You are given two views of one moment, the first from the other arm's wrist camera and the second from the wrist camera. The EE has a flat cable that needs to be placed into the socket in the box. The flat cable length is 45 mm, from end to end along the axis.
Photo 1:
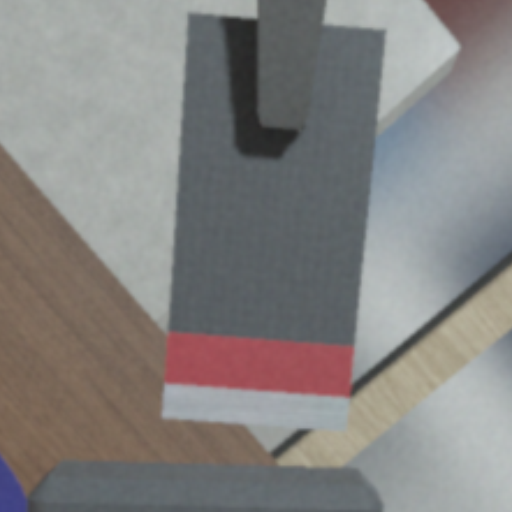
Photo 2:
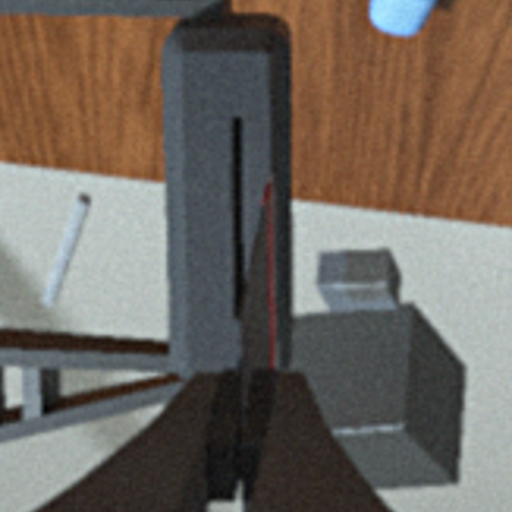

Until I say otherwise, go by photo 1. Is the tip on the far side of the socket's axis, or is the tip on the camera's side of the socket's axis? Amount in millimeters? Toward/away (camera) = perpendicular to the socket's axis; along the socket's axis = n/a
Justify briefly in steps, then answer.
Photo 1: tip at [254, 424], socket at [213, 469]
Photo 2: tip at [273, 272], socket at [239, 219]
Let g be the gap along the axis, d the offset away from photo 1's camera, and s the offset to the right in photo 1
s ≈ 4.7 mm
In photo 1 it looks 5.5 mm out along the axis: 0.98 g + 0.21 d = 5.5
In photo 2 it looks 4.6 mm across the axis (right is positive): 0.98 d + 0.2 s = 4.6
Solving: g = 4.8 mm, d = 3.7 mm
So: far side, 3.7 mm
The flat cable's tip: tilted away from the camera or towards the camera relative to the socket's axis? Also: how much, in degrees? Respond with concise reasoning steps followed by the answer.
If it were straight, the flat cable would be seen about 80° from end-on
It's seen about 78° from end-on
Its tail end leans 80 - 78 = 2° towards the camera, so its tip points away from the camera
So: away, 2°
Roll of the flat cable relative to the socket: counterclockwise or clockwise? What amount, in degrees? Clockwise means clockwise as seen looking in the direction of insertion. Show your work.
Across its tip, its midline runs from [165, 417] to [342, 430]
Matched to the socket, that would run from [165, 417] to [342, 431]
So it's rolled about 1° counterclockwise
So: counterclockwise, 1°
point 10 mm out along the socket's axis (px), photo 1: [214, 383]
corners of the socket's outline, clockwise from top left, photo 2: [233, 117], [242, 117], [244, 317], [235, 317]
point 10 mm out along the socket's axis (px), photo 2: [235, 241]
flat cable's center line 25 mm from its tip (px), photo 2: [257, 357]
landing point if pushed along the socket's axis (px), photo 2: [274, 260]
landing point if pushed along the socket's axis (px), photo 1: [253, 464]
